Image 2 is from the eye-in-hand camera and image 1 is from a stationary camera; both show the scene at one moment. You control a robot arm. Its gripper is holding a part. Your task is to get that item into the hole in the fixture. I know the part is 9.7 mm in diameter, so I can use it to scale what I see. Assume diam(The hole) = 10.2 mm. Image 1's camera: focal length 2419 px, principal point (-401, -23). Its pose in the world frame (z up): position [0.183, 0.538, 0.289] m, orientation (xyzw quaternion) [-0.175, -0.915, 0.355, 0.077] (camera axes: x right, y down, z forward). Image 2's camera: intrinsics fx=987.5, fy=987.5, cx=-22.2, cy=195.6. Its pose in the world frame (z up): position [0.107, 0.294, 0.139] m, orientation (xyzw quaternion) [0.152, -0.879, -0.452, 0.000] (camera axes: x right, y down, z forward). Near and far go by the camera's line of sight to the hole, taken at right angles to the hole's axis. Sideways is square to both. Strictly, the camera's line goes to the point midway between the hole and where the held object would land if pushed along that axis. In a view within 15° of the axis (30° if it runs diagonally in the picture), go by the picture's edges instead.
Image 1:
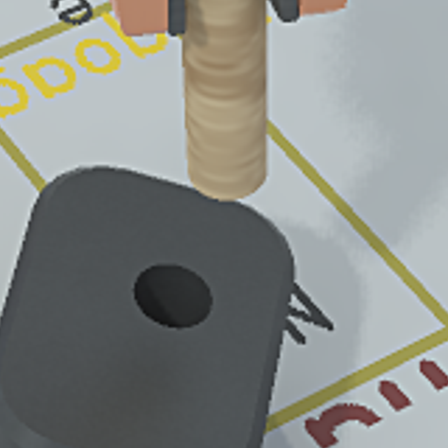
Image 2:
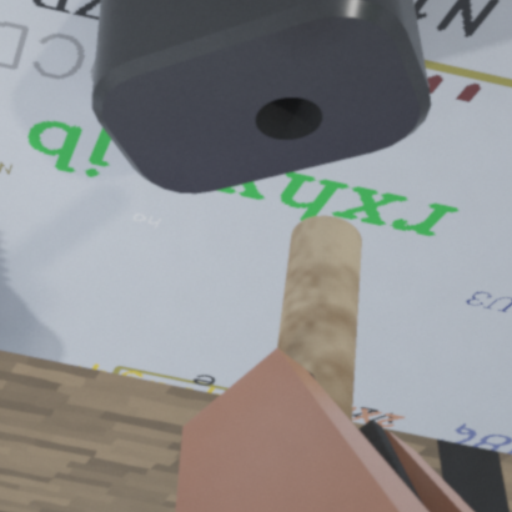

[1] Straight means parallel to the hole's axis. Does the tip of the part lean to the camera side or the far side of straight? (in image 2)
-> It leans to the far side, by 11°.
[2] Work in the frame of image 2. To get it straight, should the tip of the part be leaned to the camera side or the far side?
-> Lean it 11° to the camera side.
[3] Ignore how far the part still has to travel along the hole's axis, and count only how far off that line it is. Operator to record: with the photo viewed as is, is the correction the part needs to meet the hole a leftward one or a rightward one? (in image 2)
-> Leftward
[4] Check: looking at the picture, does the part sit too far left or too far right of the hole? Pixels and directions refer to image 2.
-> Too far right
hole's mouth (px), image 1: (172, 295)
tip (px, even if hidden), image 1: (227, 172)
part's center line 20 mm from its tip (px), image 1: (224, 68)
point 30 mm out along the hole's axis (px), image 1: (220, 152)
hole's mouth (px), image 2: (288, 119)
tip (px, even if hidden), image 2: (326, 237)
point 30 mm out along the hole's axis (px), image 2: (299, 279)
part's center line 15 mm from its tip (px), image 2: (319, 316)
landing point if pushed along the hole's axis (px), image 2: (316, 119)
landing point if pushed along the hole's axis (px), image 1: (192, 277)
